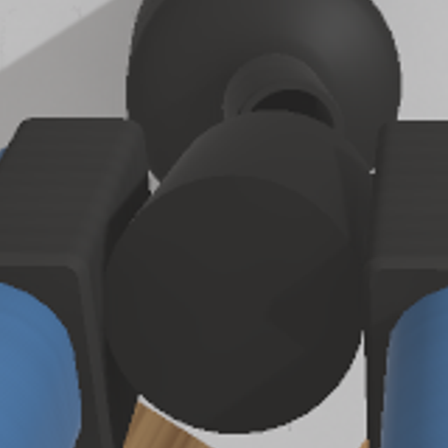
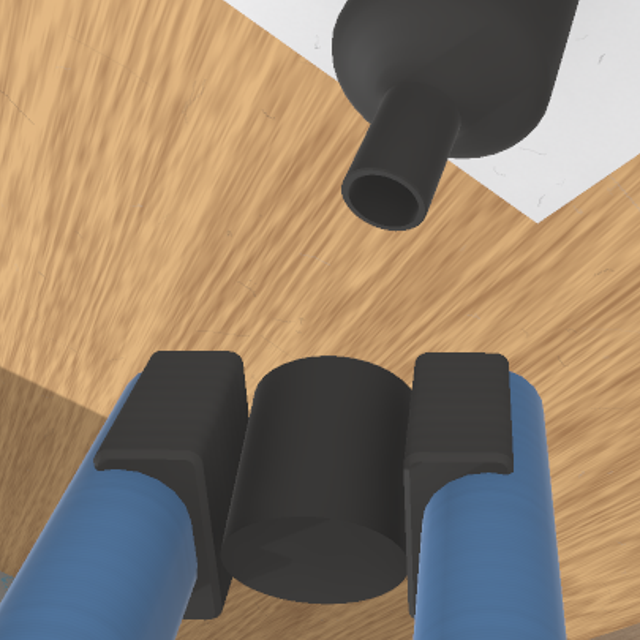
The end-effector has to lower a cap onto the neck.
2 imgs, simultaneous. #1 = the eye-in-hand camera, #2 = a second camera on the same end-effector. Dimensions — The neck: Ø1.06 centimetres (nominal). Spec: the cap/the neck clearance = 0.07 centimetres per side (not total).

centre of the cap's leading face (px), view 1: (273, 217)
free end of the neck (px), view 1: (289, 135)
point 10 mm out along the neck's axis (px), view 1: (301, 160)
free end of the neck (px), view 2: (383, 201)
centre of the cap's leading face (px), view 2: (336, 403)
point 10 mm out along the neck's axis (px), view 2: (355, 266)
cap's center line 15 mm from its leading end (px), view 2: (316, 554)
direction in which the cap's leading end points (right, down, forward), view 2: [0.02, -0.67, 0.75]
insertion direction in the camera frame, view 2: [0.25, -0.69, 0.68]
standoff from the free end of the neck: 27 mm
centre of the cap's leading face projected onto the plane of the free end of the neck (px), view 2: (415, 206)
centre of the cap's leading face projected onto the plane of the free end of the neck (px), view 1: (247, 138)
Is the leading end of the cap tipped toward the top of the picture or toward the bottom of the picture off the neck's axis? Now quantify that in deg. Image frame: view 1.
up, 3.2 degrees
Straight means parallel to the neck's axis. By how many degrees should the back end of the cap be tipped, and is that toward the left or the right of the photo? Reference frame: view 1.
13.6°, toward the right.
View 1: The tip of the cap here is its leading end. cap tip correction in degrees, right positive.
-13.6
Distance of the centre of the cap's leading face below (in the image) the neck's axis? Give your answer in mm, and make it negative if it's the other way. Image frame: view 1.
0
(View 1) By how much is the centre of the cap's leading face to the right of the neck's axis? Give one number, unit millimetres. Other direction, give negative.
-4
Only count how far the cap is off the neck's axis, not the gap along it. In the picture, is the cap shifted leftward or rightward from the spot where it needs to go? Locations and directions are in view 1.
It's shifted leftward.
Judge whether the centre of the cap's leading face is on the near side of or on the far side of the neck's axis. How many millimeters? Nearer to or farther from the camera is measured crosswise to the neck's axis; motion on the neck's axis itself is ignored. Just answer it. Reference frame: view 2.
near side, 1 mm
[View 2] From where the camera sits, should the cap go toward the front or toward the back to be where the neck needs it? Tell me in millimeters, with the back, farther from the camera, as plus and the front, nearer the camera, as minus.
+1 mm
